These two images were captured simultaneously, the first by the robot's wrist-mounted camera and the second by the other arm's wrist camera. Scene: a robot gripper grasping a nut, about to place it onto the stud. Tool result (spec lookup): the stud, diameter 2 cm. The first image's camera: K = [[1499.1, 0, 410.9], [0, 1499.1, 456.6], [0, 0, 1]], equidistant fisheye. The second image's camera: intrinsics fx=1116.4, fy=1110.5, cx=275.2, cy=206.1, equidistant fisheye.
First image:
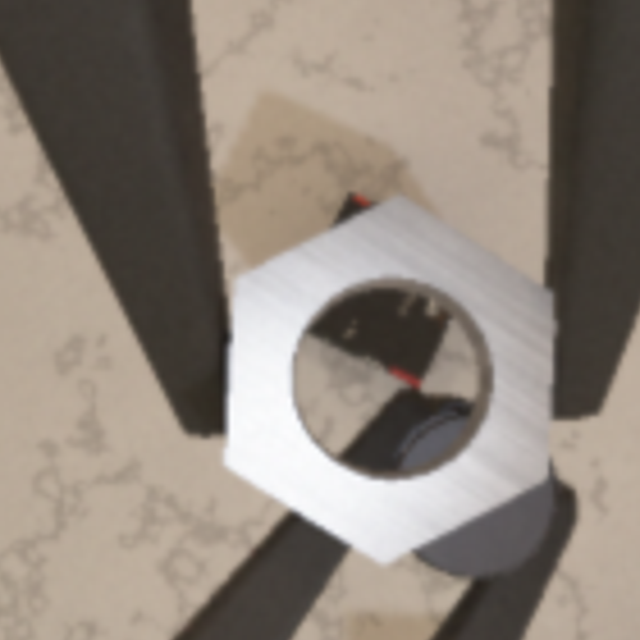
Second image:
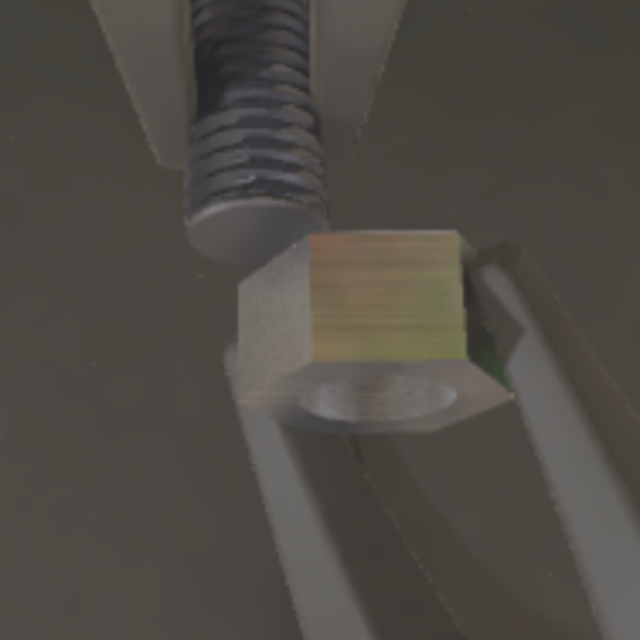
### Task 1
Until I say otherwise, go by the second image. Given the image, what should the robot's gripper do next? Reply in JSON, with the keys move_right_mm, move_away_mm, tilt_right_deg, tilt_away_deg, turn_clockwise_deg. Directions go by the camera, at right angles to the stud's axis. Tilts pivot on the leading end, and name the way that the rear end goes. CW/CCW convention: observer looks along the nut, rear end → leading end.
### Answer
{"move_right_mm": -15.3, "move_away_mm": -6.7, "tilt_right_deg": 2, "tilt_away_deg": -1, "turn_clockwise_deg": 0}
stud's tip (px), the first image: (474, 496)
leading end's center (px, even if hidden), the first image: (386, 379)
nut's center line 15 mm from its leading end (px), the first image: (391, 379)
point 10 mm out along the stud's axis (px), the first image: (479, 503)
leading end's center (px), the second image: (373, 281)
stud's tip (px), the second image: (257, 236)
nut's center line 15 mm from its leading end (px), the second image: (377, 385)
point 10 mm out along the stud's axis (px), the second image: (259, 305)
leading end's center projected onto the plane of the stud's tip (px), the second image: (371, 251)
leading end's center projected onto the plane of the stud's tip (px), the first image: (386, 379)
